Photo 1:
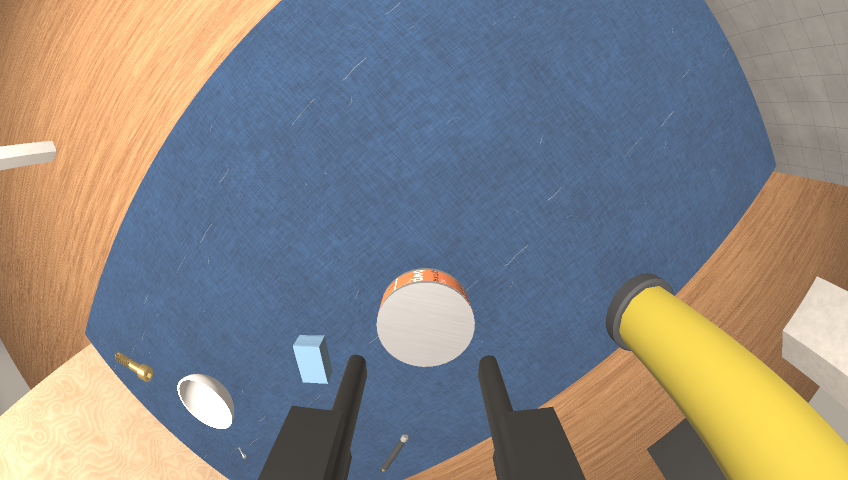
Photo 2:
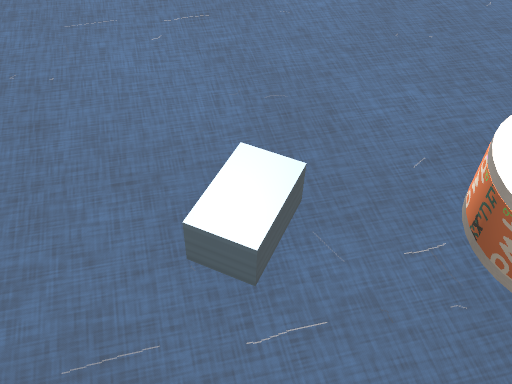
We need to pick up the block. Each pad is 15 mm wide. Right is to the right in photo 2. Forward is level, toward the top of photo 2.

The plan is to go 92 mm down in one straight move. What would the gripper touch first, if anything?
Nothing
